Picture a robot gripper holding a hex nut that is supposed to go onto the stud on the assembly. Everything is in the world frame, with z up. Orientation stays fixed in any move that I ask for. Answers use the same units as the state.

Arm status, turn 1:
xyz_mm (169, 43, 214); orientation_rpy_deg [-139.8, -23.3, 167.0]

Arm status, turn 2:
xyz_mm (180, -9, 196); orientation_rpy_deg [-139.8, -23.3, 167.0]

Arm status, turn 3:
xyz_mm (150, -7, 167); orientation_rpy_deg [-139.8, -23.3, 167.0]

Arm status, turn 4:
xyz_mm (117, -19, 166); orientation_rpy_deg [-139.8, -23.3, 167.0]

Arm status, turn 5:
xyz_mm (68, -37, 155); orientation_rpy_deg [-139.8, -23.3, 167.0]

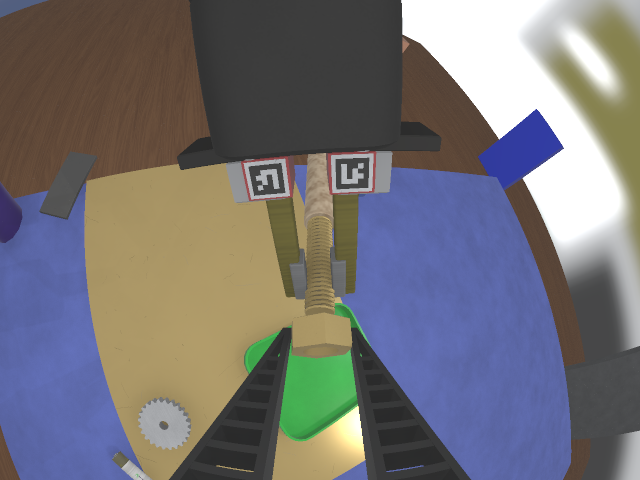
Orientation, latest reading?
[-139.8, -23.3, 167.0]

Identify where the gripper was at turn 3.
(150, -7, 167)
